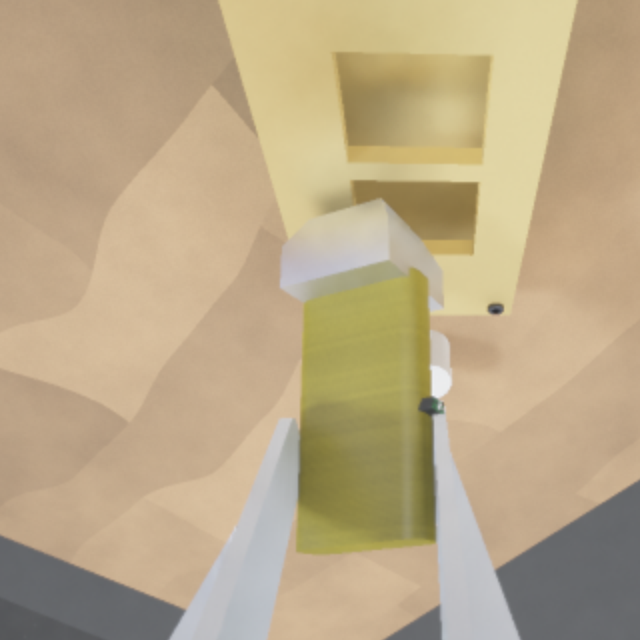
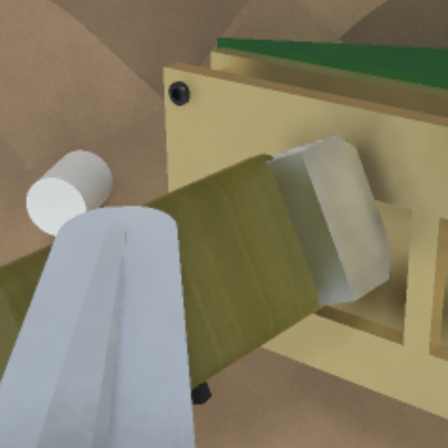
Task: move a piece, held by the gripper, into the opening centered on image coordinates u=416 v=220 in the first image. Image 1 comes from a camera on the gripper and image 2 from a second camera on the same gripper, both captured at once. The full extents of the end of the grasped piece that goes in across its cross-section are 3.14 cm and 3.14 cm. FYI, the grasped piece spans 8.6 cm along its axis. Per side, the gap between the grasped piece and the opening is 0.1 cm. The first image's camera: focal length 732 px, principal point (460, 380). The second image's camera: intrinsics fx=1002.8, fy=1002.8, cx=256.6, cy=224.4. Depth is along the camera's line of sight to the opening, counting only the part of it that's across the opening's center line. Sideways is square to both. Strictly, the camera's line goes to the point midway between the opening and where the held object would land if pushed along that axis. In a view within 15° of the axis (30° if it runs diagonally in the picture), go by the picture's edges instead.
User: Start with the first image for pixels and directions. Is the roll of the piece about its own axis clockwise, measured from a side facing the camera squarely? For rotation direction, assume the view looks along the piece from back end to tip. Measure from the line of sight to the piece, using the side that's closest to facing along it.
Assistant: no

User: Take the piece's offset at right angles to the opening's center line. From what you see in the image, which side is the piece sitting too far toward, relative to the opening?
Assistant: The left

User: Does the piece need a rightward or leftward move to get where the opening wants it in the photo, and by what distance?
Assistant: Rightward, 13.9 mm

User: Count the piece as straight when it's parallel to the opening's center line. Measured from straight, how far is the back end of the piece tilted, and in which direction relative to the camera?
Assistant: 5°, away from the camera

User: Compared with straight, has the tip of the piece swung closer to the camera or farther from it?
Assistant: closer

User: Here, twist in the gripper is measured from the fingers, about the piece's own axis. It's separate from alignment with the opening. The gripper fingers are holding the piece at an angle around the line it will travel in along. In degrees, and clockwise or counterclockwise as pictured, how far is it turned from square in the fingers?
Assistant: 26 degrees, counterclockwise

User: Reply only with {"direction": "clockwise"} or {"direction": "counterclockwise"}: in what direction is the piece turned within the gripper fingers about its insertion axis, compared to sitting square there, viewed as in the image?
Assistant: {"direction": "counterclockwise"}

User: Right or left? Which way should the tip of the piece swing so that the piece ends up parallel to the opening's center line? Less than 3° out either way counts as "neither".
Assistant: neither

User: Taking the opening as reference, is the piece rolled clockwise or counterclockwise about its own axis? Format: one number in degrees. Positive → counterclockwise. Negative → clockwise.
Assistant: +26

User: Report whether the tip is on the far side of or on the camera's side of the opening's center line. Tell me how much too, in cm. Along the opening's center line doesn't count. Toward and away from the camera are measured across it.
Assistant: 0.17 cm to the far side
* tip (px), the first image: (365, 228)
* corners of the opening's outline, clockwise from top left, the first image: (349, 180), (480, 181), (473, 255), (360, 254)
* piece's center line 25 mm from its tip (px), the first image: (365, 311)
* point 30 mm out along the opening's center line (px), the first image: (415, 316)
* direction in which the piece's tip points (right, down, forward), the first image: [-0.04, -0.94, 0.33]
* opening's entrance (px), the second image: (342, 259)
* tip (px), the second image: (336, 205)
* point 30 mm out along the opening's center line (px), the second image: (265, 311)
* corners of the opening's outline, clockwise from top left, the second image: (283, 175), (412, 209), (403, 345), (282, 303)
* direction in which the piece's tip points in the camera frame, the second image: [0.66, -0.34, 0.67]
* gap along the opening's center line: 0.23 cm
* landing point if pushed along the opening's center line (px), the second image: (341, 202)
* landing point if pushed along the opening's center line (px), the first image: (365, 222)

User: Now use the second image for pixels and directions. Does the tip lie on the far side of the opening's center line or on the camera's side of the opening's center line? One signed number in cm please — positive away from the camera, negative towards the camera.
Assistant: -0.86

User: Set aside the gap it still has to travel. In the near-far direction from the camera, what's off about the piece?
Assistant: It's too near the camera.
